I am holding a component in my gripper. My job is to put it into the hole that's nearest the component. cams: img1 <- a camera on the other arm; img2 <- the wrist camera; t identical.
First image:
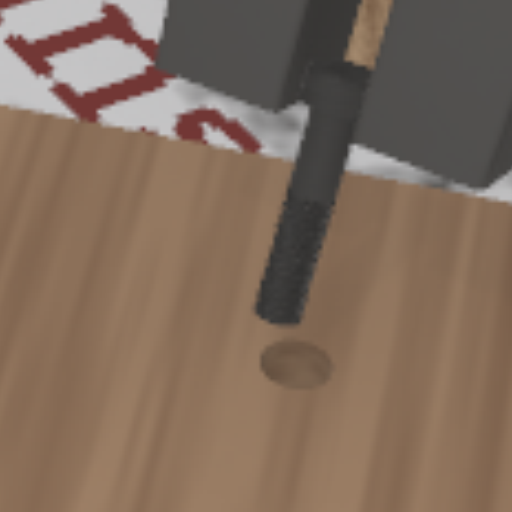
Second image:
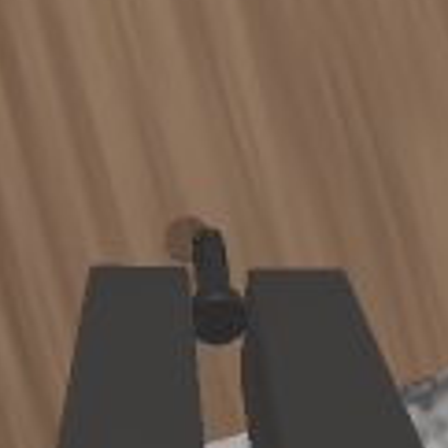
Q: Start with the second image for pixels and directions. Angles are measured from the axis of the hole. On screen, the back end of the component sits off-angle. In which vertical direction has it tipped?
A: Down
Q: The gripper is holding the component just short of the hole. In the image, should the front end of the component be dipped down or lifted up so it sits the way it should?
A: down
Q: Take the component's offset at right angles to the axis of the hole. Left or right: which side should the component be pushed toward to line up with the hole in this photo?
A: left
